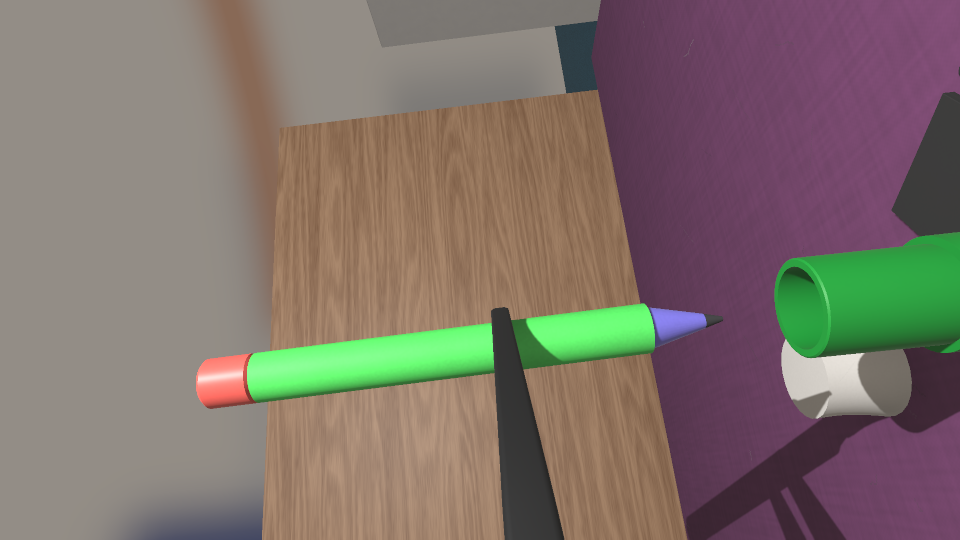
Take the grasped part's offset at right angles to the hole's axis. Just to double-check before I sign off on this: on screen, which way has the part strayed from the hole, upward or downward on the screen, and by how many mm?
Downward, 1 mm
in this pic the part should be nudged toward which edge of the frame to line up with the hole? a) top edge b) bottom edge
a
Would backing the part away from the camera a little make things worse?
Yes
